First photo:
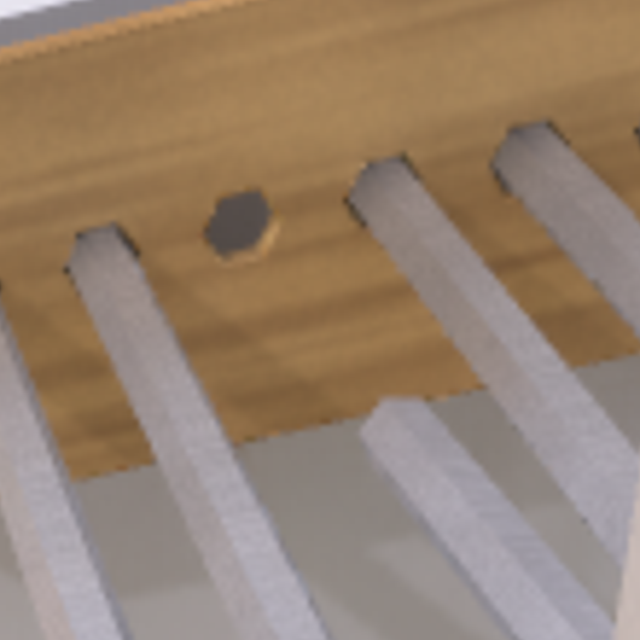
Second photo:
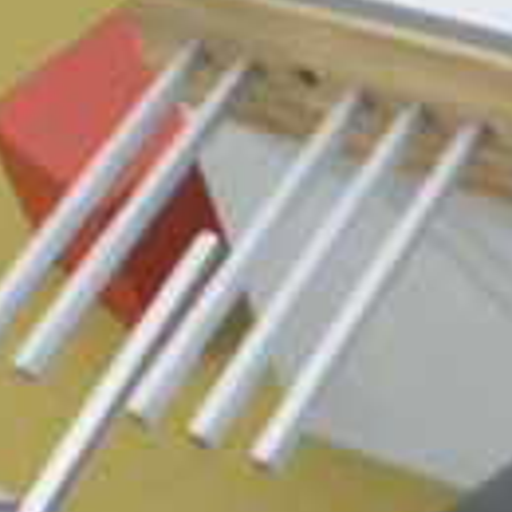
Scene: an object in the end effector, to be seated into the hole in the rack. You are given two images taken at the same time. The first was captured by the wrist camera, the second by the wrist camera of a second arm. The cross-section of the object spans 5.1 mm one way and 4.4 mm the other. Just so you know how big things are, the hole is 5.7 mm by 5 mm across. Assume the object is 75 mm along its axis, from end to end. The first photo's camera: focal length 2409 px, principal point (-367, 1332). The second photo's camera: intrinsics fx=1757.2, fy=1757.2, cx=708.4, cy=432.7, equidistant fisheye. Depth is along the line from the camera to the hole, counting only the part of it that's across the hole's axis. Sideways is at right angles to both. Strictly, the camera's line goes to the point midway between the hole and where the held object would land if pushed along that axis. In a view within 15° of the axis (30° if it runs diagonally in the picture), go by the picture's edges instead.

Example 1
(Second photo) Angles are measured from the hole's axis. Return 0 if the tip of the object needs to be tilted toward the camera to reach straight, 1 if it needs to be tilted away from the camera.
0

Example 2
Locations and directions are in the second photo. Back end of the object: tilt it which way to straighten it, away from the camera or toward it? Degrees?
Away from the camera, 3°

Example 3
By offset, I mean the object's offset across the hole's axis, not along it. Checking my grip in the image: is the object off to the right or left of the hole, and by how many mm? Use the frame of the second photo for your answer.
Right, 3.5 mm

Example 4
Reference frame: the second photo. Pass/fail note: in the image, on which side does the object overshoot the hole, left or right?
Right

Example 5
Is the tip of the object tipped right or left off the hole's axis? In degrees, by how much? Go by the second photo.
1 degree left

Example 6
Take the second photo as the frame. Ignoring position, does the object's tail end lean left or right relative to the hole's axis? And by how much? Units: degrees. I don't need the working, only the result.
1 degree right

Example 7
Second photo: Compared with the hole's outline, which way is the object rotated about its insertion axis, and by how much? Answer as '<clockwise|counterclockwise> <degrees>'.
clockwise 12

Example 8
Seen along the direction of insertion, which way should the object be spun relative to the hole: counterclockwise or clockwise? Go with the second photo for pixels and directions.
It should be spun counterclockwise.

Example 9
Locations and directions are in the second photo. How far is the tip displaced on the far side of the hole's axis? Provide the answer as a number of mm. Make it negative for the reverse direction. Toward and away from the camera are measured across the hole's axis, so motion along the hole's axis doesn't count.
0.3
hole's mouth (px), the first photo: (241, 227)
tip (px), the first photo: (393, 429)
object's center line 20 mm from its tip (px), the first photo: (492, 550)
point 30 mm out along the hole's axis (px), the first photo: (337, 381)
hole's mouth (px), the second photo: (304, 80)
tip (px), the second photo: (212, 242)
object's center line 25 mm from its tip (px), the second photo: (132, 362)
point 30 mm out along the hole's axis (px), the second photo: (210, 208)
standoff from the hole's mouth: 34.4 mm
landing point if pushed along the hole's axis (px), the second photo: (320, 93)
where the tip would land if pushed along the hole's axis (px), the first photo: (277, 248)
